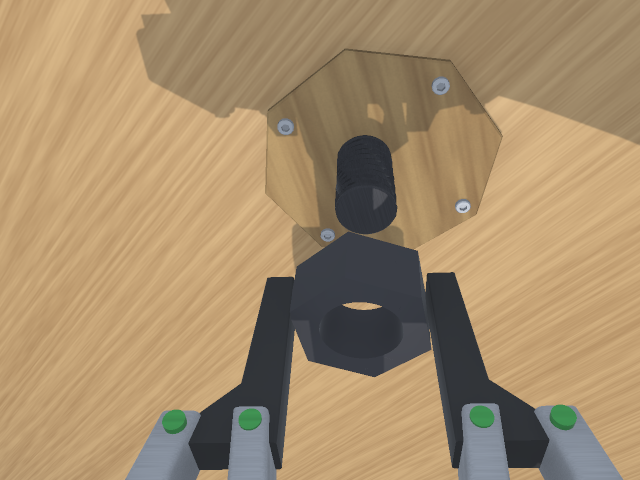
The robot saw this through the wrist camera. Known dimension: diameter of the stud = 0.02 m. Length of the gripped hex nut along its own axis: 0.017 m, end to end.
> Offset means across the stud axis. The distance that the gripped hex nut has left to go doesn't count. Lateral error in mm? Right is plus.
-1.4 mm
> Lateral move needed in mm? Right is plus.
1.4 mm
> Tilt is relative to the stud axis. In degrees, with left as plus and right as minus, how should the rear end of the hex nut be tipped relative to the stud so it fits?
-2°
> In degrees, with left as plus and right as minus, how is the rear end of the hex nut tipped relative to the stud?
+2°
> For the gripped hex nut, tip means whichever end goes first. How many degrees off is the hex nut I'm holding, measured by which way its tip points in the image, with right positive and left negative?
2°
